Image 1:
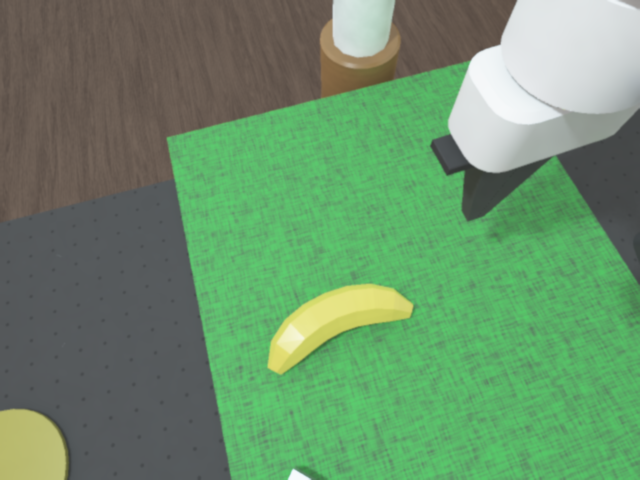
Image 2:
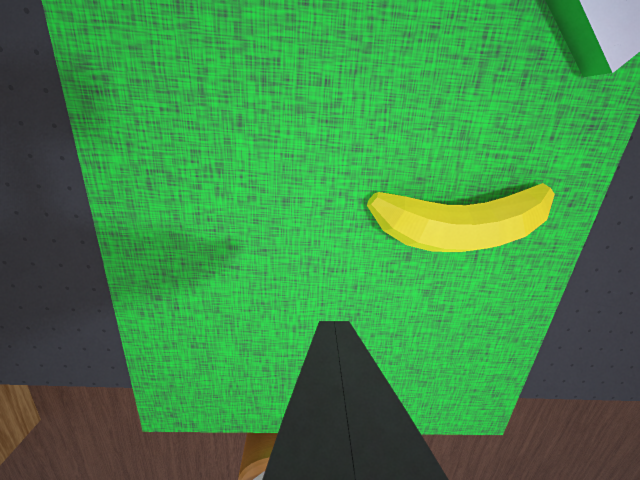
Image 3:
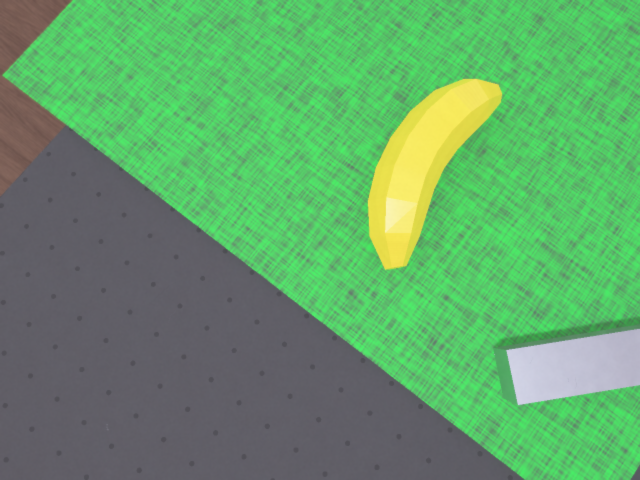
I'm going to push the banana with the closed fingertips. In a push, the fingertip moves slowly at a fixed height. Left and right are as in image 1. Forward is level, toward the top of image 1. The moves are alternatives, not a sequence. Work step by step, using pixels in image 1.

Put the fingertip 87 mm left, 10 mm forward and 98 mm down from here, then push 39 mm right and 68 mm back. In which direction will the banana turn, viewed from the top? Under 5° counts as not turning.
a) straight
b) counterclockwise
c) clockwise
Center of mass: (335, 318)
Path: (336, 257) to (385, 334)
Looking along the push, its line passes 28 mm left of the center of mass.
Pushing on the left turns it clockwise.
Answer: c

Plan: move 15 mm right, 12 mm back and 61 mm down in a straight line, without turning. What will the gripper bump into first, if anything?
Path of the gripper's tip: (472, 214) to (469, 264)
Height above the table: 112 mm to 51 mm
Nothing is in the way.
Answer: Nothing

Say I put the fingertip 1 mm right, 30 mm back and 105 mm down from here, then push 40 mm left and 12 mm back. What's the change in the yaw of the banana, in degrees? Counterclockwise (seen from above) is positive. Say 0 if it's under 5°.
Center of mass: (335, 318)
Path: (441, 303) to (394, 317)
Looking along the push, its line passes 13 mm left of the center of mass.
The fingertip meets that side 35° from head-on, so it slides along it, and the force ends up near the center of mass.
Answer: 0

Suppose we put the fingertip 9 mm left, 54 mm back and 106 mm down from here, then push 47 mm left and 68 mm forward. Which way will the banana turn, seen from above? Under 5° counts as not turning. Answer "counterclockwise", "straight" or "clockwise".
Center of mass: (335, 318)
Path: (431, 331) to (371, 255)
Looking along the push, its line passes 60 mm right of the center of mass.
Pushing on the right turns it counterclockwise.
Answer: counterclockwise
